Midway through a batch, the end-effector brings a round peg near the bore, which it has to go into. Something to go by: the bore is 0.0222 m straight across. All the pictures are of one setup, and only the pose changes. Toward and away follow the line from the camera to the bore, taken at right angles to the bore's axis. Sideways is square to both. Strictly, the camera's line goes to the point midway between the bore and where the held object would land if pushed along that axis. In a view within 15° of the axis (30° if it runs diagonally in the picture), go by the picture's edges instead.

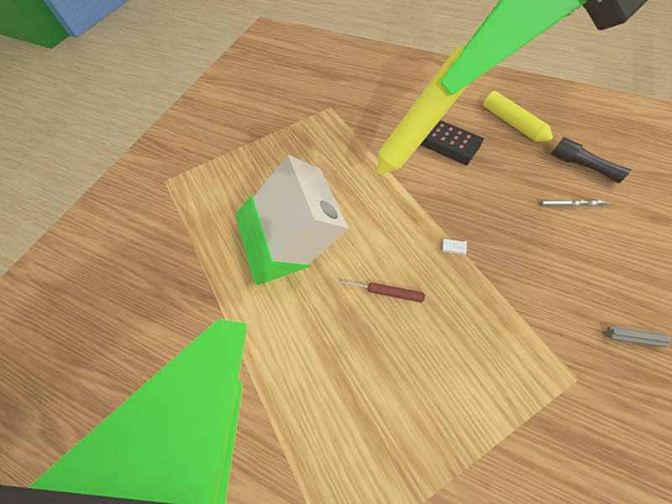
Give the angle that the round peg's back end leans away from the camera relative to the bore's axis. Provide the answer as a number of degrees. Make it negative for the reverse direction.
-2

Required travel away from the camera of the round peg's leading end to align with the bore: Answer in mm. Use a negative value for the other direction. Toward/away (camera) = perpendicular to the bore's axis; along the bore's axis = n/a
8.0

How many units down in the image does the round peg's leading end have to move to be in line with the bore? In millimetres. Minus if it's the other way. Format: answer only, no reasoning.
-7.0

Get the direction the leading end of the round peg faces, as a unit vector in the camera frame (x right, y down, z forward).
[-0.53, 0.65, 0.55]

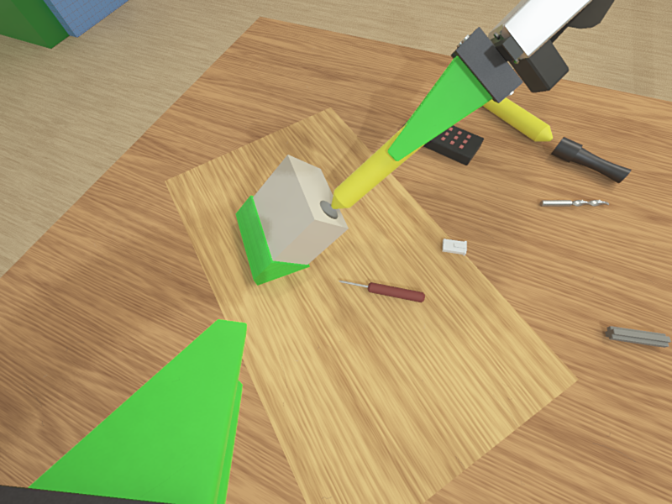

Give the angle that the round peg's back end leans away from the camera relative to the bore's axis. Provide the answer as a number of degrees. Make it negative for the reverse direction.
2

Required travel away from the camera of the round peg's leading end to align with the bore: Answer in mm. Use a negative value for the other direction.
-5.0

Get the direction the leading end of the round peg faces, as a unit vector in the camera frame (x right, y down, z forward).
[-0.69, 0.54, 0.48]

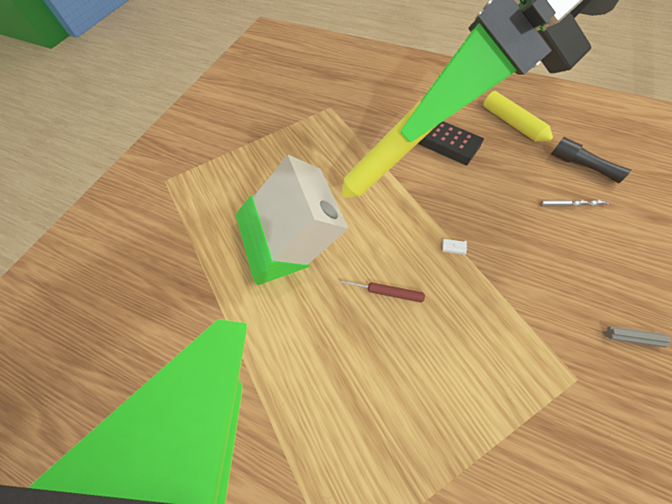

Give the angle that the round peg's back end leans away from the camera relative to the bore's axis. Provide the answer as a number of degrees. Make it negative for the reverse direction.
0

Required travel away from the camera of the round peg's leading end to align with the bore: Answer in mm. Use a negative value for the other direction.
0.0

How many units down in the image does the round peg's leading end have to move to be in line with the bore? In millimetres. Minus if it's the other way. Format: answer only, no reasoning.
0.0

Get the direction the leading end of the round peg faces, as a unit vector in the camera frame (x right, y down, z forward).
[-0.66, 0.56, 0.51]

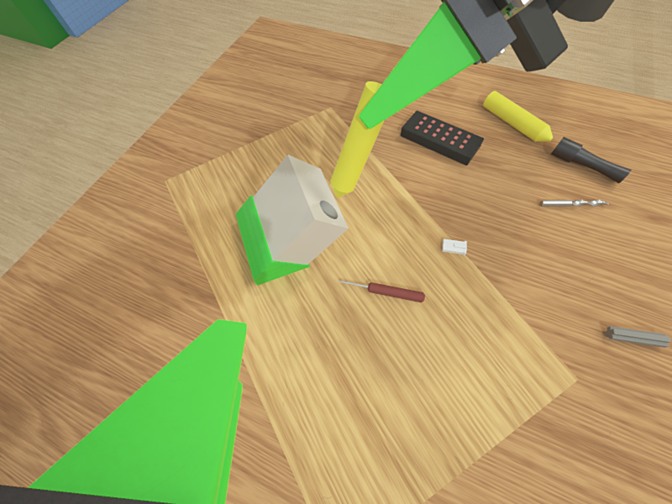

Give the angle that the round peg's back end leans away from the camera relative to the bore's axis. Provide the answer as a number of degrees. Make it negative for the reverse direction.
-16

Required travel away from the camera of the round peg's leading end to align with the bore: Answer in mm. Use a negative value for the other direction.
0.3

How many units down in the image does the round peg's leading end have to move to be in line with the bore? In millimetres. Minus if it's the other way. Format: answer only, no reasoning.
3.6

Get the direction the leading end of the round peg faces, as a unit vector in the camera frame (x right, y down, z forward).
[-0.30, 0.63, 0.72]

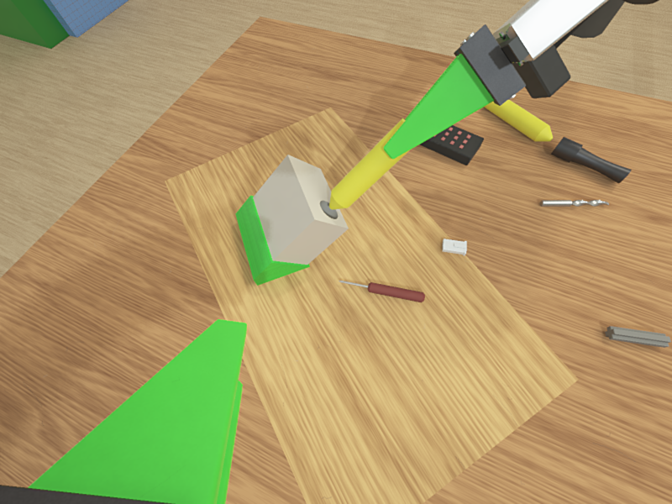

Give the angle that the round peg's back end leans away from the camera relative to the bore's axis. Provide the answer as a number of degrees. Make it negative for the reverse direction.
0

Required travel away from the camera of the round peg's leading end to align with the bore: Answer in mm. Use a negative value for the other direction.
-0.1

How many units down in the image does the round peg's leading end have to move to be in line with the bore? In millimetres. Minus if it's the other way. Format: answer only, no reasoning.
0.1

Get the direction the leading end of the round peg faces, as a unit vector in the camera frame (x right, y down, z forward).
[-0.66, 0.56, 0.51]

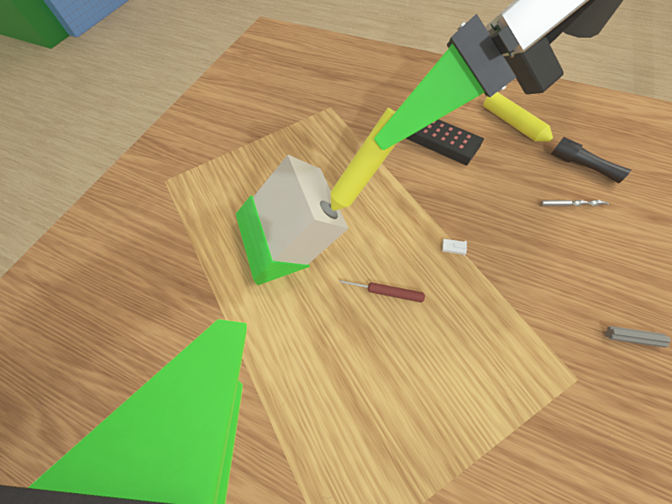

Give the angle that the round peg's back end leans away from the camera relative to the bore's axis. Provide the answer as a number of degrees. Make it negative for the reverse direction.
-1

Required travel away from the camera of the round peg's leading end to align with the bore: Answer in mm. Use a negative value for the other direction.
-0.2

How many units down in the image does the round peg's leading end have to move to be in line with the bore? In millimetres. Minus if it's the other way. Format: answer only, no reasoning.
-2.2

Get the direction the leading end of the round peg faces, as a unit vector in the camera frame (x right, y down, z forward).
[-0.53, 0.66, 0.53]

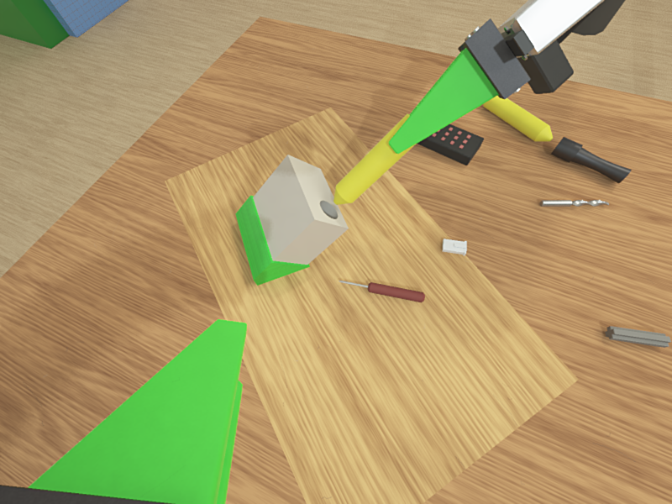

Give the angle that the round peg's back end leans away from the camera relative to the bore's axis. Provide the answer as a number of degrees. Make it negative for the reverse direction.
0

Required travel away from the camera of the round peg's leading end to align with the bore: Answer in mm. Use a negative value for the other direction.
-5.3

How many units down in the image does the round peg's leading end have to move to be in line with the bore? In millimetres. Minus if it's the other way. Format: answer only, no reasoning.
0.5

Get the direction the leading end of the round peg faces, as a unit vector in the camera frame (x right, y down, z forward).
[-0.66, 0.56, 0.51]

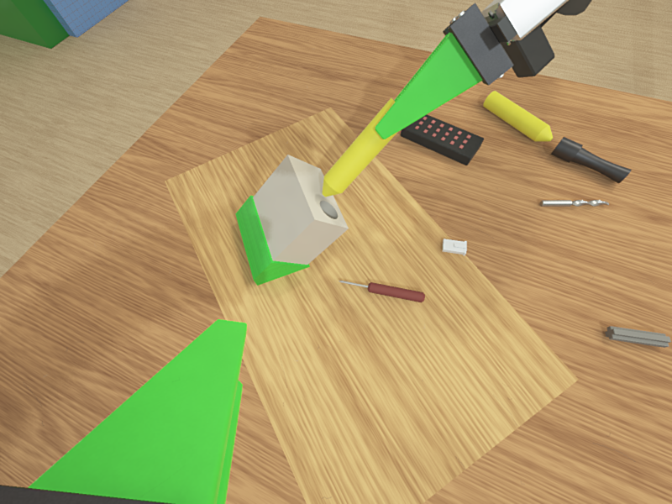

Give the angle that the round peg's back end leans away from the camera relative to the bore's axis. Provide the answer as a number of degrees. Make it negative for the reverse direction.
6

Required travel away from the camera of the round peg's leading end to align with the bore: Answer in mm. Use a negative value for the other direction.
0.2

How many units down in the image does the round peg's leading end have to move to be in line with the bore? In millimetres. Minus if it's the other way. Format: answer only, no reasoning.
12.7

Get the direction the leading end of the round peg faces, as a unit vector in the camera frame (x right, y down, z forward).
[-0.65, 0.64, 0.42]
